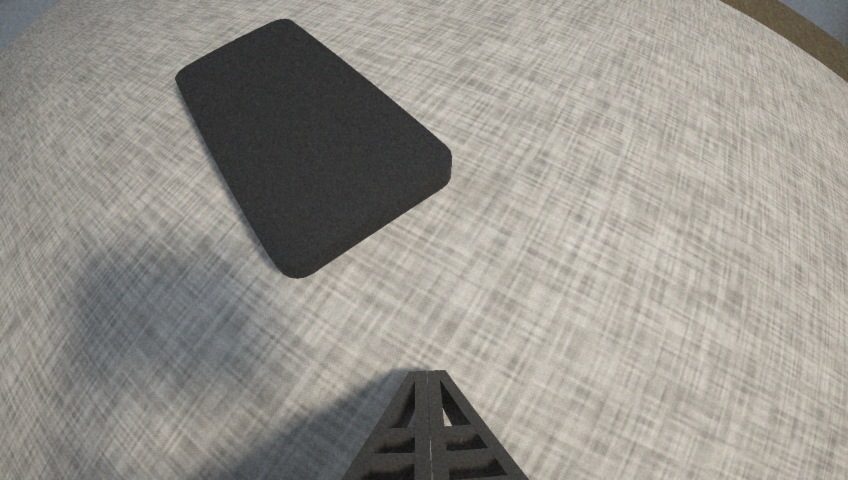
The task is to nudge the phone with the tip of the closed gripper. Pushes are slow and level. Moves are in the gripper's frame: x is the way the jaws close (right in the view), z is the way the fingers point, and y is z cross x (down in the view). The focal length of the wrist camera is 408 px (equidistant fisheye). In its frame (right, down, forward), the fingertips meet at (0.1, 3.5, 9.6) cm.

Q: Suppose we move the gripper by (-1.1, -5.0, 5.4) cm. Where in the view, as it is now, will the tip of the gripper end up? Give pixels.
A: (385, 153)

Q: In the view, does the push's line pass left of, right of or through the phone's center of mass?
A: Right of it

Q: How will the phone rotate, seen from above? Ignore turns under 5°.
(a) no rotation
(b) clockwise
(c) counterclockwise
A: c
